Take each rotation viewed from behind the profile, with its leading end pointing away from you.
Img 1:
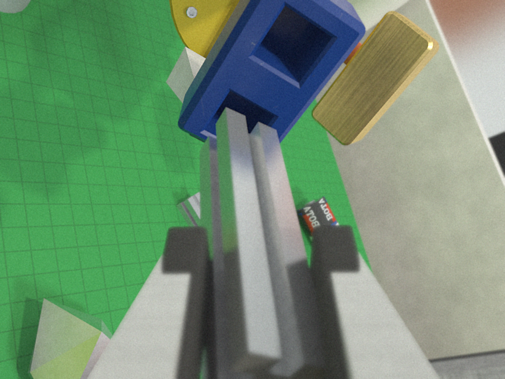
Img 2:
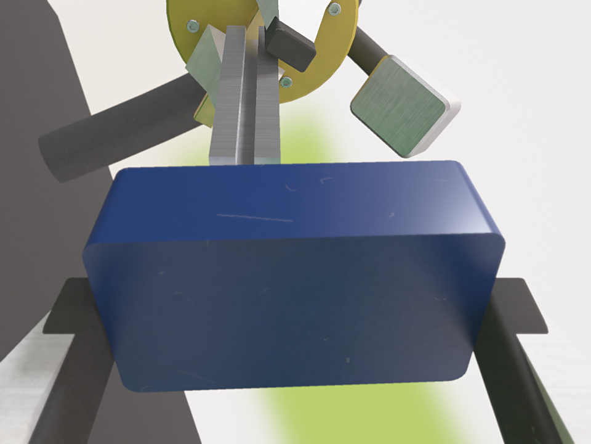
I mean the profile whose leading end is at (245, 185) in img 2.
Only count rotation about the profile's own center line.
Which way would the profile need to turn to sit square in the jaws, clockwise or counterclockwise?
Counterclockwise
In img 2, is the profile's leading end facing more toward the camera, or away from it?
Toward
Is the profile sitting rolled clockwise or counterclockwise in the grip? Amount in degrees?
Clockwise, 31°
